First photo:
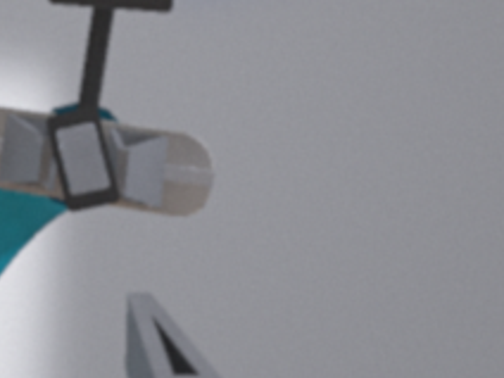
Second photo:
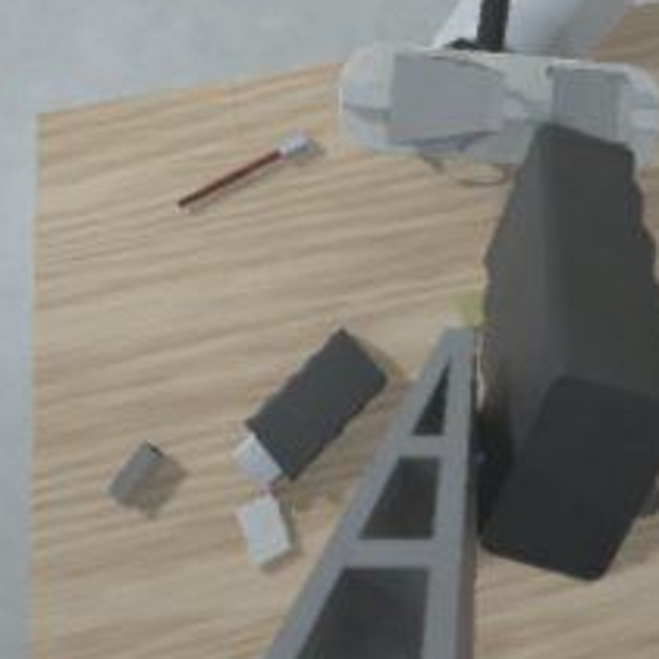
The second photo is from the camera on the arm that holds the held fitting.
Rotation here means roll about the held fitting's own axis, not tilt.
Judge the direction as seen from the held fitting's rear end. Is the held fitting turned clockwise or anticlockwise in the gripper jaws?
clockwise
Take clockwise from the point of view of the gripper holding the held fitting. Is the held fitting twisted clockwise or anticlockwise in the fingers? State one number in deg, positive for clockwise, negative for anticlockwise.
21
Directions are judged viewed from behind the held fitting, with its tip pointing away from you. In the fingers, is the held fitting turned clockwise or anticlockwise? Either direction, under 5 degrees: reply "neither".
clockwise
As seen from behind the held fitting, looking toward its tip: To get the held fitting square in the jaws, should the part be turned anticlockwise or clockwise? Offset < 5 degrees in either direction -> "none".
anticlockwise
